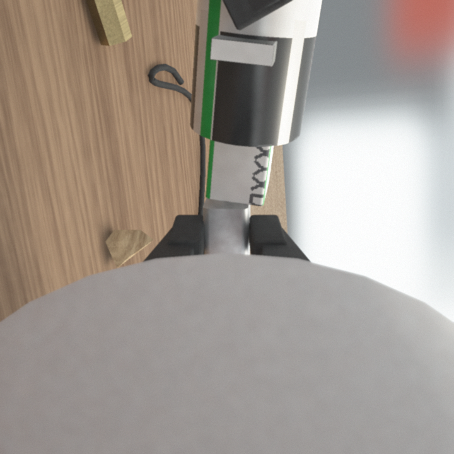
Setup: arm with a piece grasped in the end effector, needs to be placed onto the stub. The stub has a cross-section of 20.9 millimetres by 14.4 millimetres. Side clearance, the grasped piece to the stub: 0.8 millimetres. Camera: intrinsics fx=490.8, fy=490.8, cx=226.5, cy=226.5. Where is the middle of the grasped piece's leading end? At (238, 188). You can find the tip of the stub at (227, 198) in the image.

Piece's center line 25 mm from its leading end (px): (246, 115)
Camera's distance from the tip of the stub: 16.3 cm
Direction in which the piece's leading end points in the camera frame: [-0.09, 0.89, 0.44]
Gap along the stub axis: 1.8 mm
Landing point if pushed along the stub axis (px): (238, 193)
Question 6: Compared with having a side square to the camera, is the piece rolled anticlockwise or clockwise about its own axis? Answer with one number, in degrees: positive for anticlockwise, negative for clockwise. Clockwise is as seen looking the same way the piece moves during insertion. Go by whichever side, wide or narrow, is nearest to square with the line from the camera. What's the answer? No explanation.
-5
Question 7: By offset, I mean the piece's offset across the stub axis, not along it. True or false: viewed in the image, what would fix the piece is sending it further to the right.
False
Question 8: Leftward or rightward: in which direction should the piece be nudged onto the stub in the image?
Leftward
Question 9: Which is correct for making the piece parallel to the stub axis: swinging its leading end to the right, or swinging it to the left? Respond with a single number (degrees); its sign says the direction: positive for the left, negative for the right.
-5
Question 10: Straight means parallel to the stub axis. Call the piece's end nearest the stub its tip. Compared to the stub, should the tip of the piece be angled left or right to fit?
Right.
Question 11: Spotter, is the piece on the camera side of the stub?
No
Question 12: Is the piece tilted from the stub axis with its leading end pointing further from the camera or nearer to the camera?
Further
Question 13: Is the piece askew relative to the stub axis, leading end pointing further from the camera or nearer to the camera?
Further
